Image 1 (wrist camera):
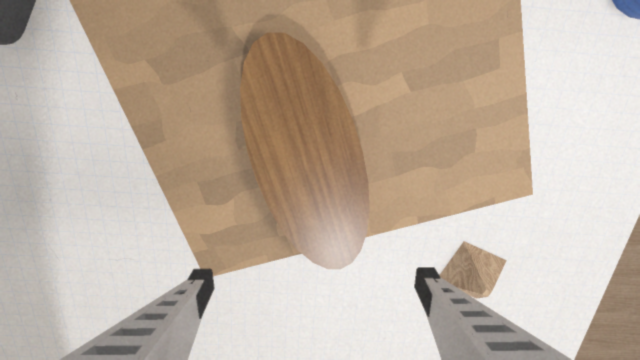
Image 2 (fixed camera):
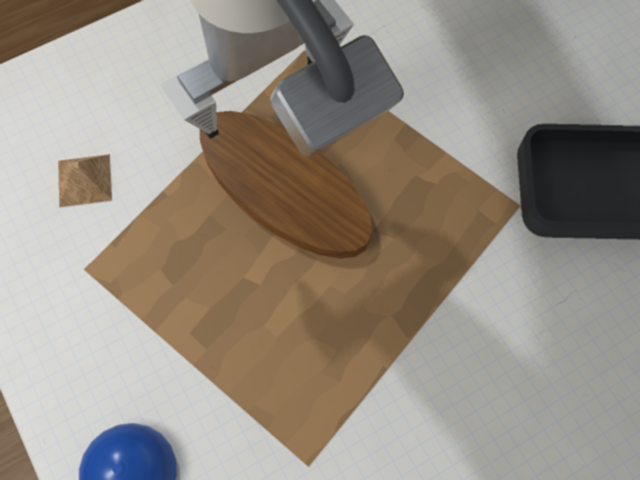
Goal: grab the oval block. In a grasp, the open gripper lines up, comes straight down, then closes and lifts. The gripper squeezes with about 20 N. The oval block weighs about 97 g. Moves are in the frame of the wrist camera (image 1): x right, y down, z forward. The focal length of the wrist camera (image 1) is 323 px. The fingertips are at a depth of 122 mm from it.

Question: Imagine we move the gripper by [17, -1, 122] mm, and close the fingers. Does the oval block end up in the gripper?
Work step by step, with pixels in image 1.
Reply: Open fingertips: [290, 228] and [390, 227]
Their height above the table: 9 mm
Way in: a finger hits the oval block at [280, 227].
Answer: No

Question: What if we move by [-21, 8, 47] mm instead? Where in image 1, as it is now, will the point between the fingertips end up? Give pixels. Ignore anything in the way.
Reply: [276, 266]

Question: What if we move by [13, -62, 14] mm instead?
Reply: [345, 122]

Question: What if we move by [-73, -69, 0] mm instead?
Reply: [123, 96]

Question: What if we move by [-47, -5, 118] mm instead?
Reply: [253, 223]
